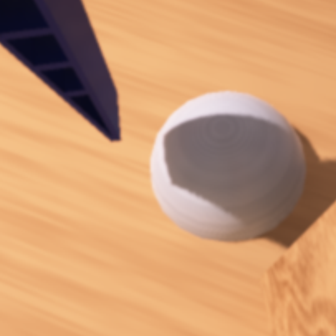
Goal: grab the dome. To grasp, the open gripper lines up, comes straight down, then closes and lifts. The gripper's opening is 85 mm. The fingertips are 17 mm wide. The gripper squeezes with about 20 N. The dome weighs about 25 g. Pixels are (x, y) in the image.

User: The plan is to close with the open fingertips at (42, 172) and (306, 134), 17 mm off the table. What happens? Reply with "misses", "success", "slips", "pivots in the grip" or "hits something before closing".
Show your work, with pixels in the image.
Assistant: Way in: clear.
The fingers overlap it by 10 mm from their tips.
They meet a corner or a slope.
That's too steep for friction to hold.
Answer: slips
